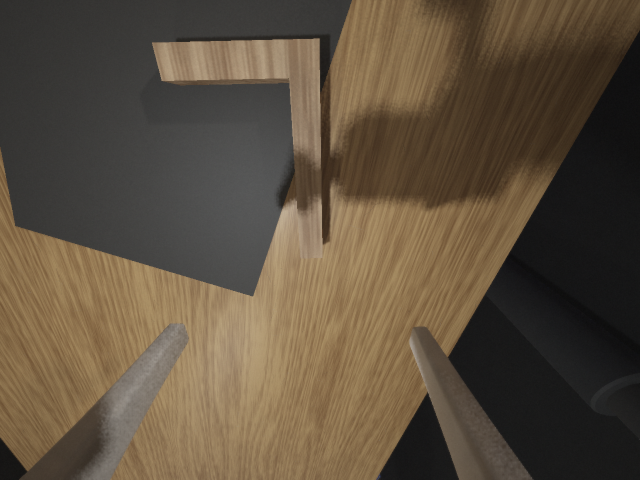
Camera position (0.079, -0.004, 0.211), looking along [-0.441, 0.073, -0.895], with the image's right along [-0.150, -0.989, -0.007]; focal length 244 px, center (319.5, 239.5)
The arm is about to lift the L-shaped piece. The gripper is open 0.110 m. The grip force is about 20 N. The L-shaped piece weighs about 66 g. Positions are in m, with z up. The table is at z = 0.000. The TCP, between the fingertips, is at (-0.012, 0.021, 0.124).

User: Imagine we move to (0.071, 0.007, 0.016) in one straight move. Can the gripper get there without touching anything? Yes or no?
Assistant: Yes

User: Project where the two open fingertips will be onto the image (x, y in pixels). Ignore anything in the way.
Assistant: (233, 132) and (383, 133)

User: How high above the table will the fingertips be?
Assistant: 0.016 m

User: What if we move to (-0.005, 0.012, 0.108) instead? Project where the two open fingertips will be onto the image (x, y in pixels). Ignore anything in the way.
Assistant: (212, 295) and (418, 298)

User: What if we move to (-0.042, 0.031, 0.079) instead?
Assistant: (221, 313) and (375, 315)

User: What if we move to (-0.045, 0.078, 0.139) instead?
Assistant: (90, 411) and (304, 414)

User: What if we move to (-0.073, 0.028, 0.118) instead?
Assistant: (218, 394) and (394, 396)

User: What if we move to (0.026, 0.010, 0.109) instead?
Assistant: (192, 247) and (423, 250)

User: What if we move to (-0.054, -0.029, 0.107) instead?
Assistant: (303, 350) and (482, 353)

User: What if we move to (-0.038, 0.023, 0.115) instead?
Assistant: (208, 351) and (400, 354)
